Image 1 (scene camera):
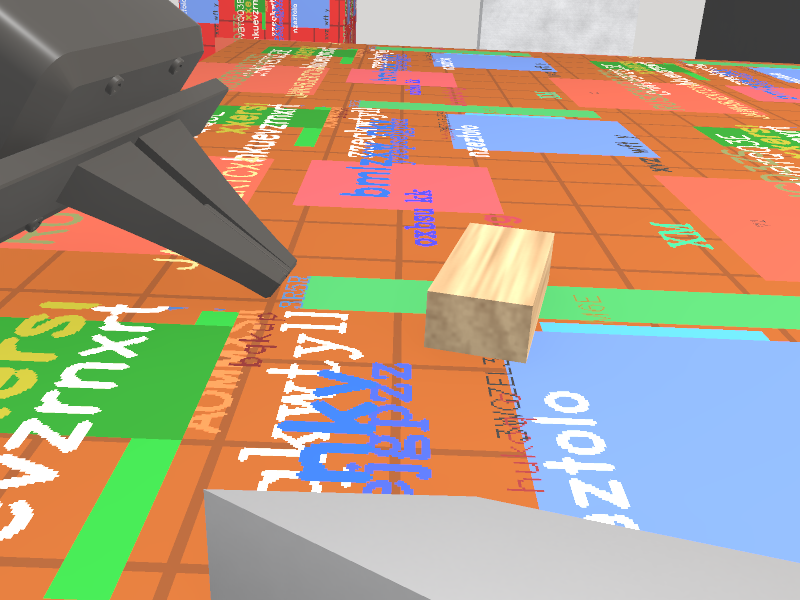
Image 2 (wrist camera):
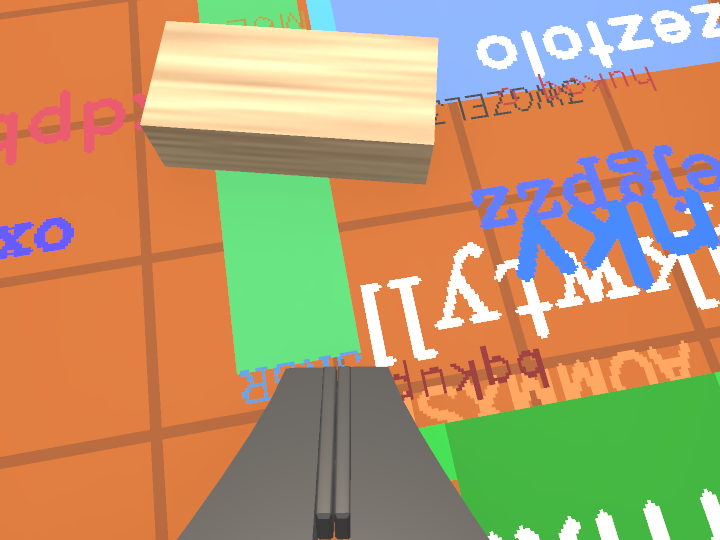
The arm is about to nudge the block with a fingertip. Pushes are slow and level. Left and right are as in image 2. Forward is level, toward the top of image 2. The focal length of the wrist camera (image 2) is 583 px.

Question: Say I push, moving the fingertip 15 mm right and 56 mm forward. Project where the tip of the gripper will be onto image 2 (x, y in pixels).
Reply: (414, 108)

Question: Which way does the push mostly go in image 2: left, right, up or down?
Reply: up

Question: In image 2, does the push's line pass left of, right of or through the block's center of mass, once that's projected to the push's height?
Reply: Right of it

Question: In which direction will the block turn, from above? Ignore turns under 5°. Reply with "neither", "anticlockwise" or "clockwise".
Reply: anticlockwise

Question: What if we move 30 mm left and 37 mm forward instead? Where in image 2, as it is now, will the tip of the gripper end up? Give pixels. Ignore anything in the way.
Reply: (185, 188)

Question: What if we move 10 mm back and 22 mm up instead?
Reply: (330, 423)
